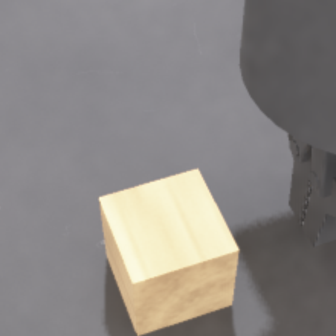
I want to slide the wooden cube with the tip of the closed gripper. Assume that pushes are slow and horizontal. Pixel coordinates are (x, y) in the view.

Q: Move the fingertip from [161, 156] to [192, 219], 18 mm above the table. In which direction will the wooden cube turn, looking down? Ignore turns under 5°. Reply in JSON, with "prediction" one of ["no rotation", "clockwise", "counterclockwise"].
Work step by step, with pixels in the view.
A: In the view, it goes mostly down.
The center of mass is at [167, 253]. Projected to the push's height, it's at [167, 245].
The push's line passes right of the center of mass.
Pushing down, right of the center of mass, turns it clockwise.
Answer: {"prediction": "clockwise"}
